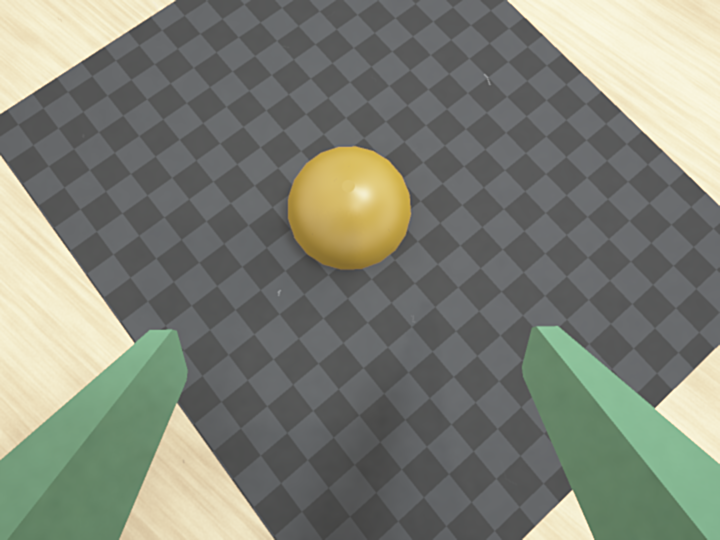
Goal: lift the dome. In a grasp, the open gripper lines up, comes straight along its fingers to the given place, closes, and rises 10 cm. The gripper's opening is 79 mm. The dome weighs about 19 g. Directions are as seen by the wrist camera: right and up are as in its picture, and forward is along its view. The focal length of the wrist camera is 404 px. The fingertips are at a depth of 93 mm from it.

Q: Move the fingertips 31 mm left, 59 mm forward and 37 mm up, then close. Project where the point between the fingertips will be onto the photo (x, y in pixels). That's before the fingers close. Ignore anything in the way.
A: (273, 220)

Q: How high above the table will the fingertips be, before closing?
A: 12 mm

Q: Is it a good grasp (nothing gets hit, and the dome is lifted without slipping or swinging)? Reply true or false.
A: false

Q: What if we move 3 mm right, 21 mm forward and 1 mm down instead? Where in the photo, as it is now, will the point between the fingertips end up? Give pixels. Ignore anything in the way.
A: (365, 336)

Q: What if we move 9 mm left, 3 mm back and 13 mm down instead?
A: (315, 410)

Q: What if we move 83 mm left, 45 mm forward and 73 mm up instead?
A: (113, 110)

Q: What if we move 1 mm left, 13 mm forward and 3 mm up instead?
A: (350, 328)
